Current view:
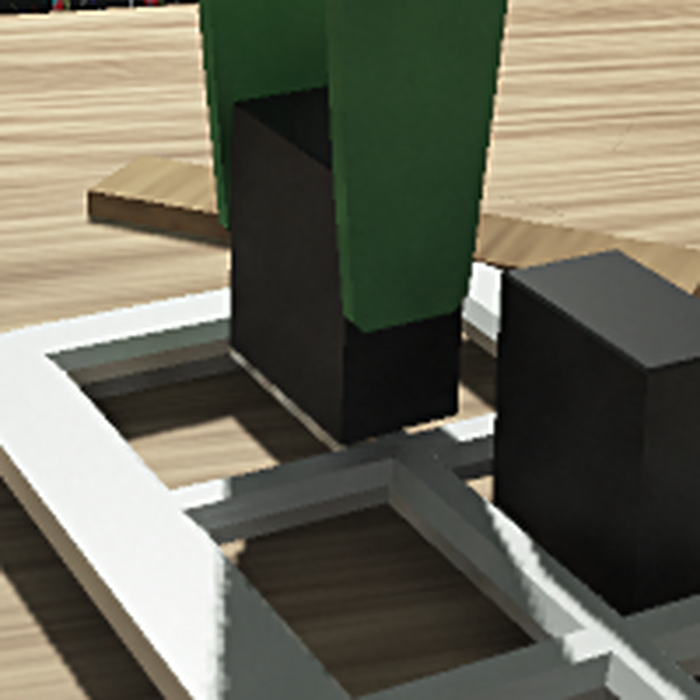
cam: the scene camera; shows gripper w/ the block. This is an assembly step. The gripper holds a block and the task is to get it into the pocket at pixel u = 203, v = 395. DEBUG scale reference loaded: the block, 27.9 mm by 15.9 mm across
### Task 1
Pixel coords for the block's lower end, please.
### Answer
(339, 382)

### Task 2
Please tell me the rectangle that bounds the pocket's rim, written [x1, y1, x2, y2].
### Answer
[63, 323, 354, 480]

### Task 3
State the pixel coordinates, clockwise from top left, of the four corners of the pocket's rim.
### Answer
(63, 357), (228, 323), (354, 437), (173, 480)

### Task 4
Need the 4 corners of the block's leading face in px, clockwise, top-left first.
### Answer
(233, 349), (337, 325), (452, 417), (341, 446)

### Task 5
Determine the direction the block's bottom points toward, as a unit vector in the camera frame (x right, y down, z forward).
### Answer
[-0.03, 0.96, 0.29]

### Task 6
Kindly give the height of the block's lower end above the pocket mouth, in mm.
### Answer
2.1

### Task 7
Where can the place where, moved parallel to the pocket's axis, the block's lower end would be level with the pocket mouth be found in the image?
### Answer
(339, 397)

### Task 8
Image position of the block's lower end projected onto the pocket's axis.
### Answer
(203, 380)

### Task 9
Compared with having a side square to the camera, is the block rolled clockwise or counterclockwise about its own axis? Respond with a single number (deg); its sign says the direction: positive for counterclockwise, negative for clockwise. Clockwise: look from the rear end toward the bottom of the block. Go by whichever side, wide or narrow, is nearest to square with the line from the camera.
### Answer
31

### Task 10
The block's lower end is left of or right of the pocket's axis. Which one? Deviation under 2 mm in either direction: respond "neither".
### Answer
Right
